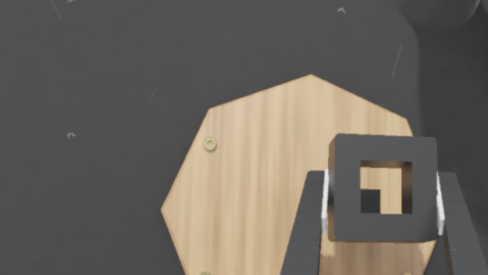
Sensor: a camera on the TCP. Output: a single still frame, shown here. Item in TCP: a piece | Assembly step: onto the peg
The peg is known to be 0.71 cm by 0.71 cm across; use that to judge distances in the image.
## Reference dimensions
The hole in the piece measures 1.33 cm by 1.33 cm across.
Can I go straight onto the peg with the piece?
Yes. It's lined up and straight, so slide it straight on.
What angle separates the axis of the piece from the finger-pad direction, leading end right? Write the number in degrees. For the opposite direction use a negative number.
-11
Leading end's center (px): [377, 192]
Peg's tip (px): [369, 201]
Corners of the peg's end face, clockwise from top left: [362, 193], [376, 193], [376, 208], [362, 208]
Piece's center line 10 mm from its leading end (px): [385, 187]
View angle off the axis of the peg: 14°
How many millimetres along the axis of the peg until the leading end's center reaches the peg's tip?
Unclear from nearly end-on: probably 0 to 18 mm. A side view would settle it.
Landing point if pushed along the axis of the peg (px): [369, 196]
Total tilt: 1°
